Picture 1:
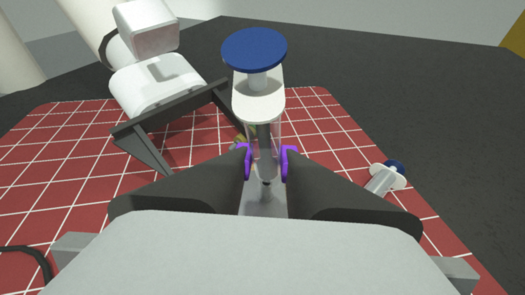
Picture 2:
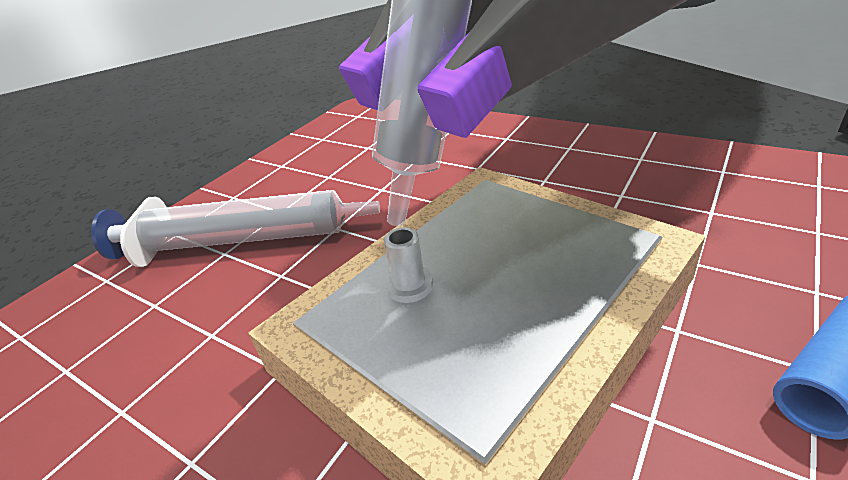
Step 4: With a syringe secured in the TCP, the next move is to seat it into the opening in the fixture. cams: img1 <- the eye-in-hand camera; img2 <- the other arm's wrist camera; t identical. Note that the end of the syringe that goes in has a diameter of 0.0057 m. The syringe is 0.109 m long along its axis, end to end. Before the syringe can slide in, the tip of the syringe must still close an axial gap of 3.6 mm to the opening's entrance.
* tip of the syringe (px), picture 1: (268, 180)
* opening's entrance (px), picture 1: (266, 182)
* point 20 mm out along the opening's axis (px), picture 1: (267, 163)
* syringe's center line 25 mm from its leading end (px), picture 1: (267, 165)
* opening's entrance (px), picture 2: (400, 236)
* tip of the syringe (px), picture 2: (395, 222)
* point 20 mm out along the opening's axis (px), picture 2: (388, 168)
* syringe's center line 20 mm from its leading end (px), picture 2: (408, 147)
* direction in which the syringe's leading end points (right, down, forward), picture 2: [-0.17, 0.88, 0.45]
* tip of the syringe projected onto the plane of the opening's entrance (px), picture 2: (398, 233)
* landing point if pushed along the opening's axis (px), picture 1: (268, 183)
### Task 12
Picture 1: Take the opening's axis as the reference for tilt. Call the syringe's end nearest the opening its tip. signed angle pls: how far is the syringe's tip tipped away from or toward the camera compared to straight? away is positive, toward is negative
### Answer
+19°
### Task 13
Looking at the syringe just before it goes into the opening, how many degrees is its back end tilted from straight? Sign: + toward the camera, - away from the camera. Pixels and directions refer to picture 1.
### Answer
+19°
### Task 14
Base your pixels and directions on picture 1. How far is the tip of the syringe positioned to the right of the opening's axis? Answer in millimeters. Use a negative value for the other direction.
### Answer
1.8
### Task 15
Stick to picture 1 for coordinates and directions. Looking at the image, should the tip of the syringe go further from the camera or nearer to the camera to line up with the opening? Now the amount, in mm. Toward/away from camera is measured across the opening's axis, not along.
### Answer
further, 0.5 mm
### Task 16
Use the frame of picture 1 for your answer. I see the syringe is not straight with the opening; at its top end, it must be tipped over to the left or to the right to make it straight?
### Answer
It must be tipped to the right.
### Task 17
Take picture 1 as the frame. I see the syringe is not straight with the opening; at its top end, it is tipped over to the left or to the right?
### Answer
It is tipped to the left.
